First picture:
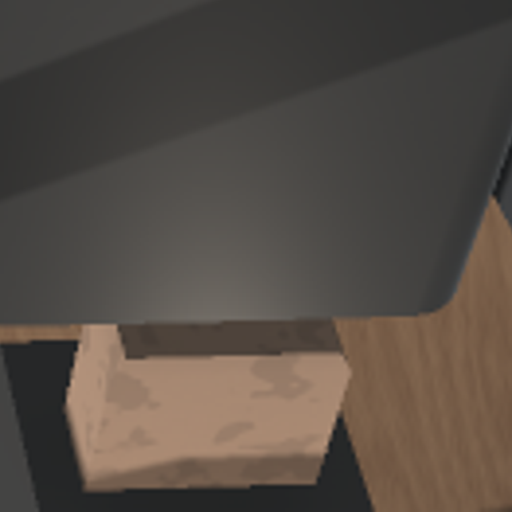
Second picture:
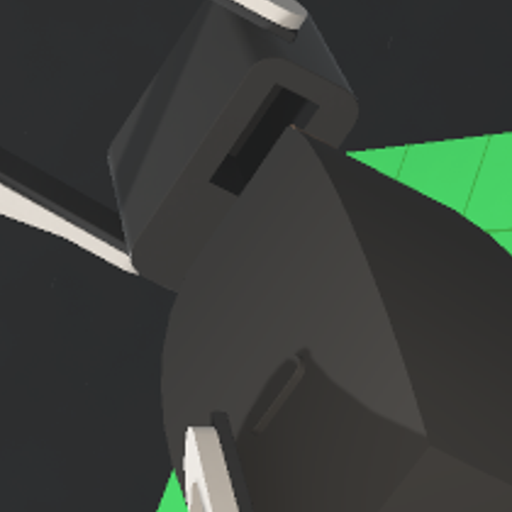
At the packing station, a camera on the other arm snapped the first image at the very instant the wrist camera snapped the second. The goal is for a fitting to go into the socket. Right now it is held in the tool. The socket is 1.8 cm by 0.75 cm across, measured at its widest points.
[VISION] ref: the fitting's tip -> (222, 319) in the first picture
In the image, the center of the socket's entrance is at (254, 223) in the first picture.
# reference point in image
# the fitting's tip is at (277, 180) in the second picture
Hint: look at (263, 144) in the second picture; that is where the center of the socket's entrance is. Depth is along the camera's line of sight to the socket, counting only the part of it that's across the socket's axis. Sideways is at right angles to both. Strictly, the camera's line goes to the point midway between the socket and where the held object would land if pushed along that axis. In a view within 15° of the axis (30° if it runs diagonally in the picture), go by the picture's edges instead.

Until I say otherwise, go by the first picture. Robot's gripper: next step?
It's lined up and straight, so push it straight in.
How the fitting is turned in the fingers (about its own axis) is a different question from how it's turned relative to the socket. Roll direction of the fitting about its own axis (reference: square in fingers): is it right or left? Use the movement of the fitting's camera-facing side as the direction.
Right
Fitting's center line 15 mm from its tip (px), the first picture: (188, 444)
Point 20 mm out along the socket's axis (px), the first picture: (204, 395)
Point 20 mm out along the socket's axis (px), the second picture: (290, 209)
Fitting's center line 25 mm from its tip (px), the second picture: (314, 270)
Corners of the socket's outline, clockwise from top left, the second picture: (275, 82), (320, 105), (252, 203), (208, 181)
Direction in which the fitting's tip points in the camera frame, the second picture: [0.04, -0.36, 0.93]
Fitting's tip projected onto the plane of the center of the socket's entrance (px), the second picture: (263, 145)
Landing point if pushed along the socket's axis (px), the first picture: (250, 222)
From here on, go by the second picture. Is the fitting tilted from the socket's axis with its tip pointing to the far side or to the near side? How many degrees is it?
Far side, 1°
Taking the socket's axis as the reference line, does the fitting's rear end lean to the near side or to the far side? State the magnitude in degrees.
Near side, 1°
